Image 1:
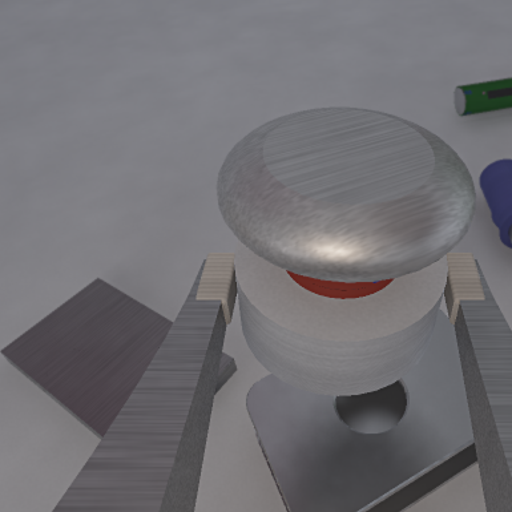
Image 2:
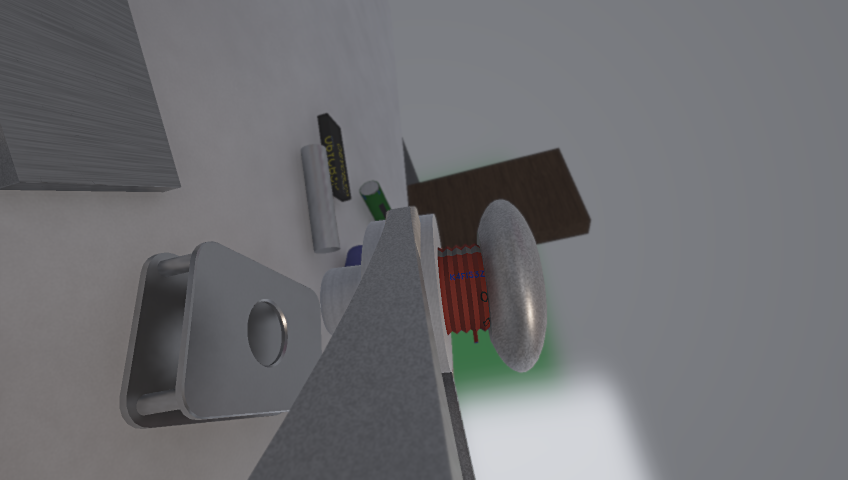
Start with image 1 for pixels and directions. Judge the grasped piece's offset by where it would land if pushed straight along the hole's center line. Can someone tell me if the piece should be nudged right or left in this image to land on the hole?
It should be nudged right.

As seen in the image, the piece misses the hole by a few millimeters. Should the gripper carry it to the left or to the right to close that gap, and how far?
To the right, 8.6 mm

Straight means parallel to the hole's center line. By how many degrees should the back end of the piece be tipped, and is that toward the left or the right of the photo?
6.7°, toward the left.
